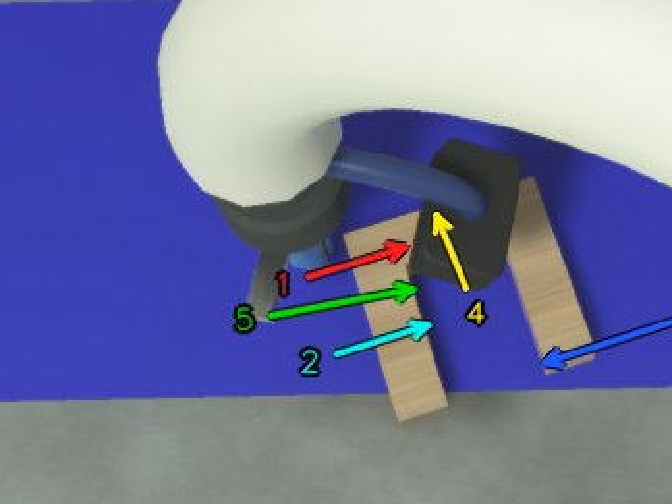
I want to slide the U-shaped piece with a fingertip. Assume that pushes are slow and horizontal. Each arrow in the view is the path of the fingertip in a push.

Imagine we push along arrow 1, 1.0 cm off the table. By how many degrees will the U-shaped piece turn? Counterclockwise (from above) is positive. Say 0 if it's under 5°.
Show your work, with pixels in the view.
The push goes from (308, 277) to (404, 247).
In the view, it goes mostly right.
The center of mass is at (463, 283).
The push's line passes above the center of mass.
Pushing right, above the center of mass, turns it clockwise.
Answer: -17
